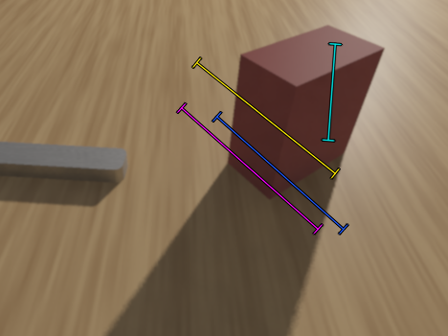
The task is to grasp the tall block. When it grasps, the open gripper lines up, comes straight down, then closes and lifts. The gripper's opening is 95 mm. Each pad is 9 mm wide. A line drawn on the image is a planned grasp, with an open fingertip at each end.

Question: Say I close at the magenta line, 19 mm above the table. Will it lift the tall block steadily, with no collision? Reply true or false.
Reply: false
